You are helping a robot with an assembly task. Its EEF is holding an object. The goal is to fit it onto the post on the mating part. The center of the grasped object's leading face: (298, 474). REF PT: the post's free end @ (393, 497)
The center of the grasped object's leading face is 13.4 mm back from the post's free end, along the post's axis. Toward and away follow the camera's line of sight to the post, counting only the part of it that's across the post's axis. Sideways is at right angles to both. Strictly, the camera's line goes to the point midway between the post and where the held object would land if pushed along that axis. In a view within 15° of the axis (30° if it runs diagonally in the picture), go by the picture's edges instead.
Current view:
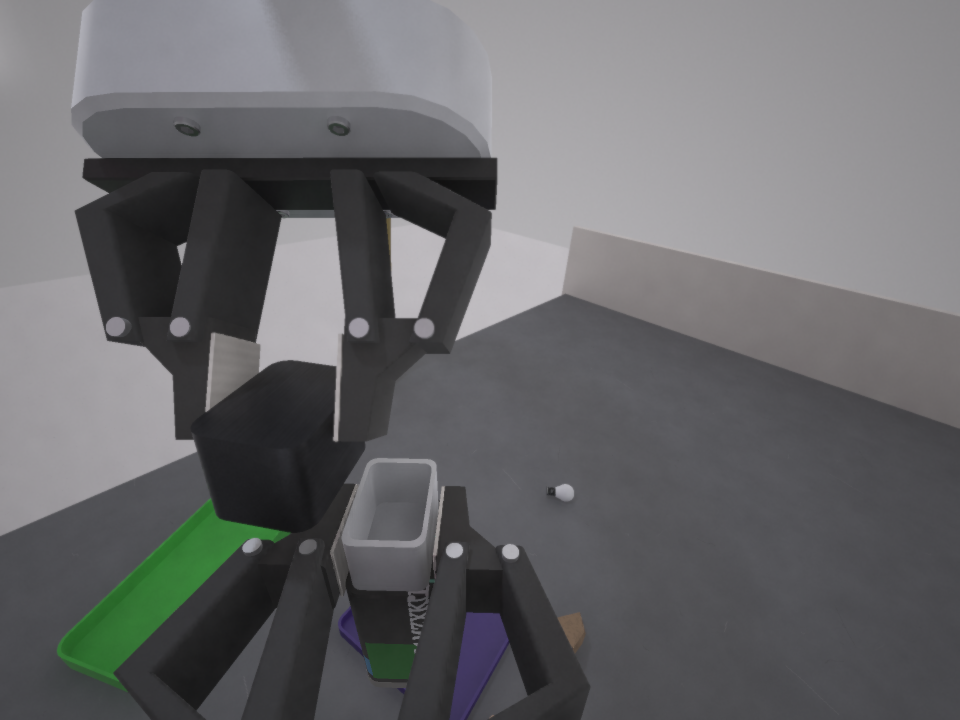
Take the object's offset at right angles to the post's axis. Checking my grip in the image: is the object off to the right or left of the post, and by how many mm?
Left, 24 mm
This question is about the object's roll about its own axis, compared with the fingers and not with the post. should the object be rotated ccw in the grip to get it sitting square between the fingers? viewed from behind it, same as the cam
yes
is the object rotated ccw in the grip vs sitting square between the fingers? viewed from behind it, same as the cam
no
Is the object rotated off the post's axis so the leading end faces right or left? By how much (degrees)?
Left, 5 degrees
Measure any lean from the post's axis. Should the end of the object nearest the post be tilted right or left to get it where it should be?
right
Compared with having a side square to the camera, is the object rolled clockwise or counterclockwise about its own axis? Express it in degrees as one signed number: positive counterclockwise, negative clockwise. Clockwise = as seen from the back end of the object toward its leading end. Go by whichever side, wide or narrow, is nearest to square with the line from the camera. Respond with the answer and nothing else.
-35
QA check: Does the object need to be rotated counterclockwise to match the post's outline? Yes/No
Yes
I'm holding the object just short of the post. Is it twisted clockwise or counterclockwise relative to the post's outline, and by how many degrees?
Clockwise, 8 degrees.
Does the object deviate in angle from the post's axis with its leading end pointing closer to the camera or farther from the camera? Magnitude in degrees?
Closer, 2 degrees
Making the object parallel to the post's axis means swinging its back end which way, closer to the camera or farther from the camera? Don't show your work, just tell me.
Closer
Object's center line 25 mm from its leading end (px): (286, 397)
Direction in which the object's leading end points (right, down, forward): [-0.08, 0.89, 0.45]
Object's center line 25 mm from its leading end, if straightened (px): (277, 401)
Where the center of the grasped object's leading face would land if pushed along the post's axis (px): (308, 507)
